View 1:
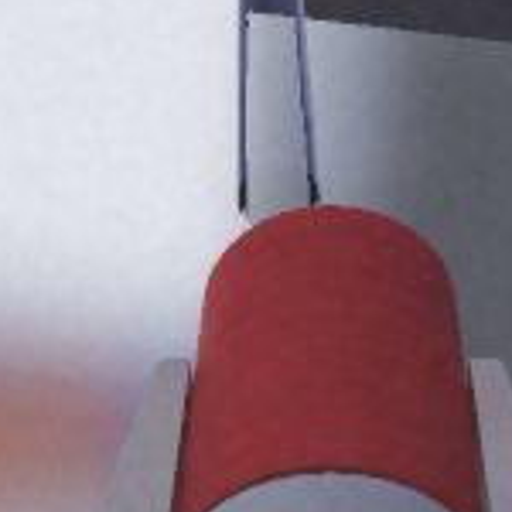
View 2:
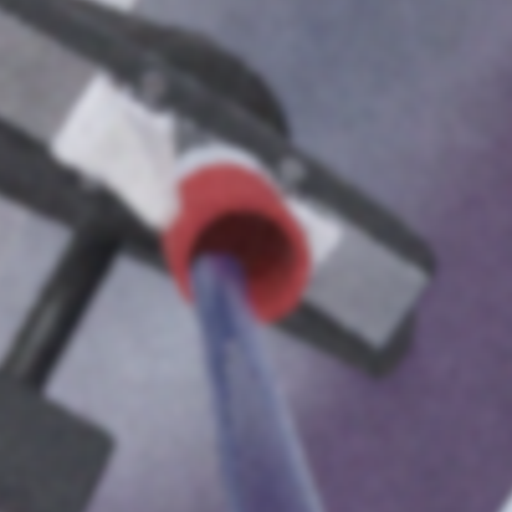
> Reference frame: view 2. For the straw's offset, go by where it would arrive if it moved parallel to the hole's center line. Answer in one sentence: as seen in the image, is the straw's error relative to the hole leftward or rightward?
Its error is leftward.
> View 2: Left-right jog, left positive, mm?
-5.2 mm
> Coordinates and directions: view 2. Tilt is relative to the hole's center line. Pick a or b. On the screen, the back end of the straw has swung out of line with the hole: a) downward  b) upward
b
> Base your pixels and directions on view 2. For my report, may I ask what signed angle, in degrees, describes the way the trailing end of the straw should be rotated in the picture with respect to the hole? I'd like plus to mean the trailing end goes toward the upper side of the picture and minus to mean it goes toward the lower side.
-1.8°
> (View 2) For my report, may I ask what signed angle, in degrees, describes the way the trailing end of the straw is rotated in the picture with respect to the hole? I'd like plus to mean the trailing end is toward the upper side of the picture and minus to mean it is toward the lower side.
+1.8°
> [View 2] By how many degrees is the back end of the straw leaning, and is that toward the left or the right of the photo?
2.0°, toward the left.
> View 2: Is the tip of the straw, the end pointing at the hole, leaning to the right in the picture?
Yes
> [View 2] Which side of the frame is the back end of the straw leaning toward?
Left
